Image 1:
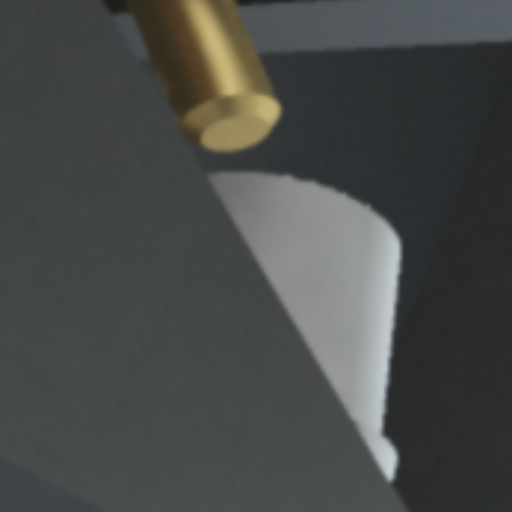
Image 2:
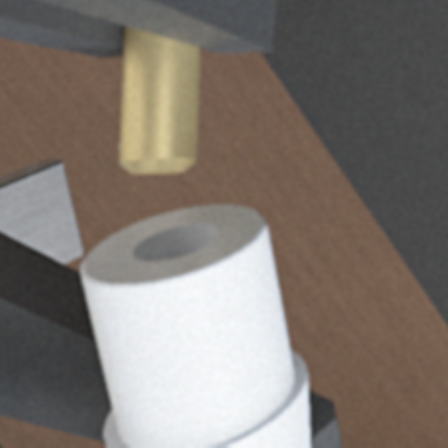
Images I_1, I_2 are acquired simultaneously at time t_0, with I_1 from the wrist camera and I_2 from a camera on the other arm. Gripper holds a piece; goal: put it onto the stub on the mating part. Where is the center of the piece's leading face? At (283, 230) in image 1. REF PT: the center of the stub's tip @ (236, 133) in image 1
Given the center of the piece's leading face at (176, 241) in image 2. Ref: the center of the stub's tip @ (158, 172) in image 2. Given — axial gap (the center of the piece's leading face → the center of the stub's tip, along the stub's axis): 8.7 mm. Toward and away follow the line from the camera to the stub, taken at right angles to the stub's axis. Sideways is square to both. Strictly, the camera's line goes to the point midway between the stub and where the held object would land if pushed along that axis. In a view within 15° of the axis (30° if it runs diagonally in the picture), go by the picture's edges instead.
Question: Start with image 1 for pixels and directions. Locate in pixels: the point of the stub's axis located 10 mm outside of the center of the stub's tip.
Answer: (275, 229)
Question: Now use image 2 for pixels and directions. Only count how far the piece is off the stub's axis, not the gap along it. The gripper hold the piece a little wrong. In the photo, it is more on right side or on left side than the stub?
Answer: Right side
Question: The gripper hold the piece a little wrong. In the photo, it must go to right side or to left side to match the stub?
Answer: Left side
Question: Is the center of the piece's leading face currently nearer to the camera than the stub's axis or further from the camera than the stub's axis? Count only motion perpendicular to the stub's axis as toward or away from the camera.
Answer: Nearer
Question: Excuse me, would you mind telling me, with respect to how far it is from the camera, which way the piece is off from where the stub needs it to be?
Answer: Too near the camera
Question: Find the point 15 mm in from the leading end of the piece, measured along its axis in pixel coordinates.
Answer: (198, 350)
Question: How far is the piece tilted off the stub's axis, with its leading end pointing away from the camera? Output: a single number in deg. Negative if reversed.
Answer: -23
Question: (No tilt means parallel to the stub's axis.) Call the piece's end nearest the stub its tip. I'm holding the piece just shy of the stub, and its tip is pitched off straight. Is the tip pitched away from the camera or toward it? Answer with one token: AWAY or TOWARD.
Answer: TOWARD
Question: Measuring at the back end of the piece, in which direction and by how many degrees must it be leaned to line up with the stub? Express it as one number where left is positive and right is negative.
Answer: +12°
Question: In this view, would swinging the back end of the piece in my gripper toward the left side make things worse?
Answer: No
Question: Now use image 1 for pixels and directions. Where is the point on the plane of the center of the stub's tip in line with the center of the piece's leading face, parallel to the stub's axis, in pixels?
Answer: (249, 148)
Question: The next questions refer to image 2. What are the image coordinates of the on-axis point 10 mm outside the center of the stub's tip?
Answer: (155, 254)
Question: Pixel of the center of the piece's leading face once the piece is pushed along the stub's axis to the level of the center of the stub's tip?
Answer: (178, 169)
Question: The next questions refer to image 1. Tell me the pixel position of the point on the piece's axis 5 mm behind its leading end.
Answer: (277, 277)
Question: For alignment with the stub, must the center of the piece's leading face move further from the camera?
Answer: No
